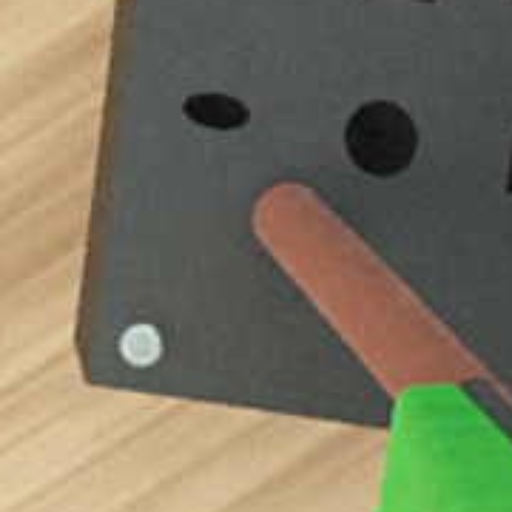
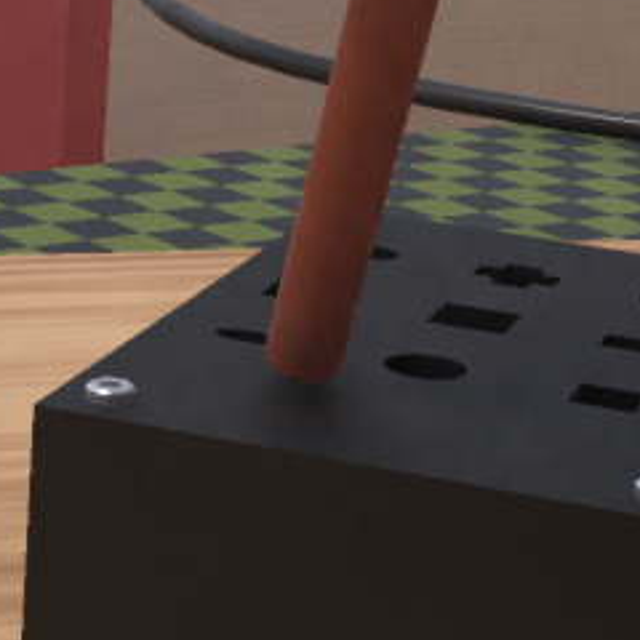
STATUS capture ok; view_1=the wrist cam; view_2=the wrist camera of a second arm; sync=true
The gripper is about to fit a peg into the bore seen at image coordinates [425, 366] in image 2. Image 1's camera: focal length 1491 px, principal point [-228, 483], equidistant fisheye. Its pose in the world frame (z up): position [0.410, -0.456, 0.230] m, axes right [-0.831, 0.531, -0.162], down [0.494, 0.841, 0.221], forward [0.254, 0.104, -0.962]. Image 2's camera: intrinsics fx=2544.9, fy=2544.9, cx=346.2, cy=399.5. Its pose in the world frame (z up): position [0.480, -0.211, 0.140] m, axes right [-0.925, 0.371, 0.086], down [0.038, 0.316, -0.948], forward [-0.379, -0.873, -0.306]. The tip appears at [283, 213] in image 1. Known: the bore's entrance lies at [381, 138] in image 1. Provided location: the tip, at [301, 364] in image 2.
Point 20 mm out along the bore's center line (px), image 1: [429, 138]
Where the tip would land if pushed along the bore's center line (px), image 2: [300, 375]
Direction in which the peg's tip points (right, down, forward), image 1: [-0.03, -0.51, 0.86]
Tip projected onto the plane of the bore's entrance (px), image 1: [281, 212]

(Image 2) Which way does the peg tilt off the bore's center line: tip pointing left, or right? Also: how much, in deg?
Left, 8.0 deg
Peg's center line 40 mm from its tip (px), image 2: [389, 18]
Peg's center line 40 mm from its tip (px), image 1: [432, 377]
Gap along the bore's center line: 1.2 mm

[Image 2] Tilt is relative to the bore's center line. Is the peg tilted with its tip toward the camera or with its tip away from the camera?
It's tilted 19.4° with its tip away from the camera.

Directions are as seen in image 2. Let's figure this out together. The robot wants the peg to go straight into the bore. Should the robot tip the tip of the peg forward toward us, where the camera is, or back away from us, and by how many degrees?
Forward toward us, 19.4 degrees.
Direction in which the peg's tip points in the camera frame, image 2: [-0.21, 0.77, 0.60]
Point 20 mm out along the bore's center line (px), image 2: [444, 176]

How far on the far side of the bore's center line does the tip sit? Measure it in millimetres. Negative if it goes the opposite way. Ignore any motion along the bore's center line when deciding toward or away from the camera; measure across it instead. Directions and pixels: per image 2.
-7.1

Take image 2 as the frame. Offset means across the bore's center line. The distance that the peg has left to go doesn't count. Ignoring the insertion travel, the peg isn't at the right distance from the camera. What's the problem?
It's too close to the camera.
